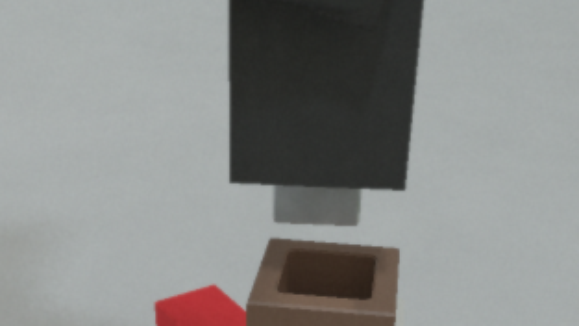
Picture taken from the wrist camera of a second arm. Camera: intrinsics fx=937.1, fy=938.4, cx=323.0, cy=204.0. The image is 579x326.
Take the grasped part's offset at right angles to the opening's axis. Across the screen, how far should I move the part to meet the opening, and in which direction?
2.1 mm to the right

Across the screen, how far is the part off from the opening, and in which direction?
2.1 mm to the left

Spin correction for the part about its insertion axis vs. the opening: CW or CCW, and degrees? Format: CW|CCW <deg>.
CW 6

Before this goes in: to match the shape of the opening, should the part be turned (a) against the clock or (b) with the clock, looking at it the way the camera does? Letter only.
b
